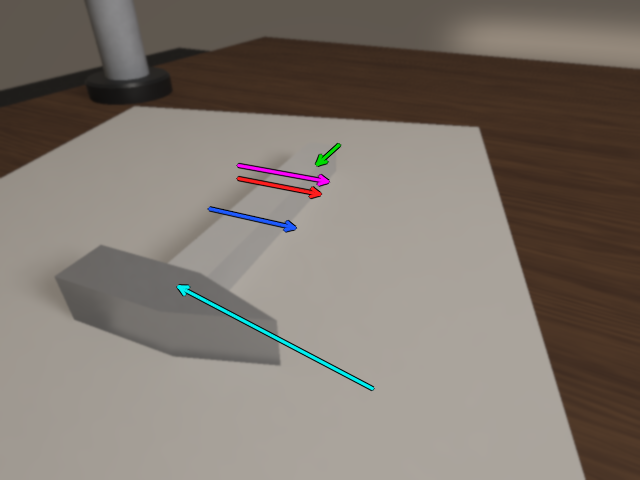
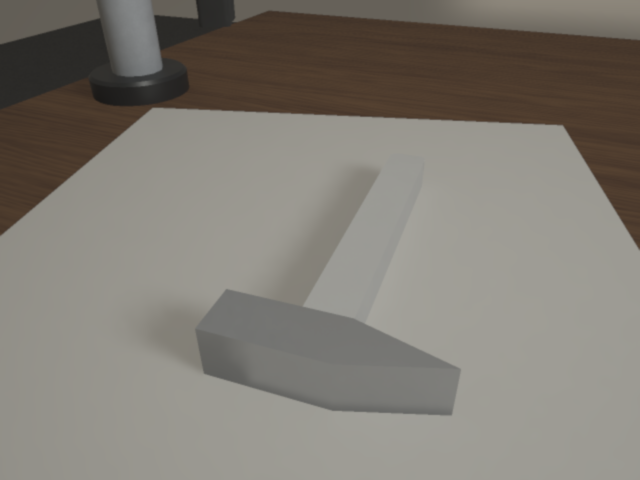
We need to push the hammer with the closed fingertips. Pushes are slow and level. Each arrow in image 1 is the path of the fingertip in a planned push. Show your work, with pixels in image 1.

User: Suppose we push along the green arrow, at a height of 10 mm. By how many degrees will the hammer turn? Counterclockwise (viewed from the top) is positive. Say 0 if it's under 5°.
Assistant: Center of mass: (172, 290)
Path: (338, 145) to (317, 164)
The line of the push goes through the center of mass.
That leaves almost no lever to turn it.
Answer: 0
